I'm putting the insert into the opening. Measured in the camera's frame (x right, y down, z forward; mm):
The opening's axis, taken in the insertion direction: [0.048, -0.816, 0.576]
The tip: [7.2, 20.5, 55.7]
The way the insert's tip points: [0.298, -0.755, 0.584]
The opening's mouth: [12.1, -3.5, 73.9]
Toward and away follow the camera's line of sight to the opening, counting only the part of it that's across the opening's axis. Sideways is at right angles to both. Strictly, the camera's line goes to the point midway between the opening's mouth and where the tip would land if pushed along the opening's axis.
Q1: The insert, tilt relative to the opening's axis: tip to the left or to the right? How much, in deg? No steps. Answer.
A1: 14° right

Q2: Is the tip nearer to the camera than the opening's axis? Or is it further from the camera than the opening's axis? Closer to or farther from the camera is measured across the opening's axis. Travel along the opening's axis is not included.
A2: nearer

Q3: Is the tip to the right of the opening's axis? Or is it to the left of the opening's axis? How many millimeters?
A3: 3 mm left

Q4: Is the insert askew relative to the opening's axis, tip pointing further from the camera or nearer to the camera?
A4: further
